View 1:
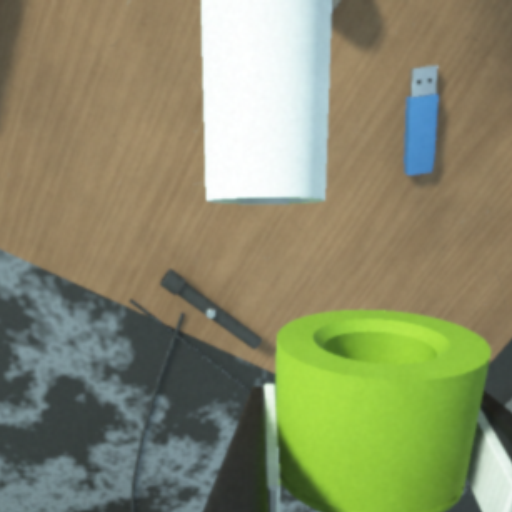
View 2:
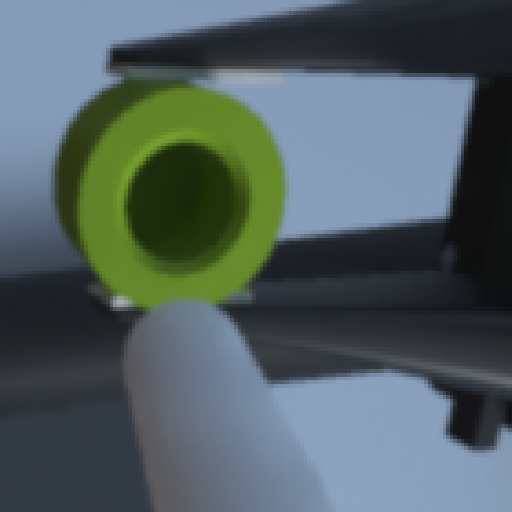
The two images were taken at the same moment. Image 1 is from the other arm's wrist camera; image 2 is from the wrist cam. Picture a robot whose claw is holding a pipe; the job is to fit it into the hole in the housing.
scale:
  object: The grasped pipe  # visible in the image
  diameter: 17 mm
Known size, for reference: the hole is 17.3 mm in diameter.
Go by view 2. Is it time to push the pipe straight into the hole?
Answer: No. Swing the pipe's rear end 9° to the right, pivoting on its tip. Move the pipe 4.3 mm to the right and 17.5 mm toward the top of the picture. Then push it straight in.
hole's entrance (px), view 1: (380, 339)
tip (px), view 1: (265, 200)
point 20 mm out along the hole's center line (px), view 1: (394, 201)
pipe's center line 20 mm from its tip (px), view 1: (266, 41)
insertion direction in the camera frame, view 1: [0.00, 0.90, 0.44]
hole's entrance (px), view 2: (183, 205)
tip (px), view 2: (182, 359)
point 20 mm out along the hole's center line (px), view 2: (222, 230)
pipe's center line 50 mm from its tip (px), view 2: (232, 491)
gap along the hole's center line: 19.8 mm
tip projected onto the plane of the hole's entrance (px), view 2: (149, 324)
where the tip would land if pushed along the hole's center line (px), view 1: (265, 332)
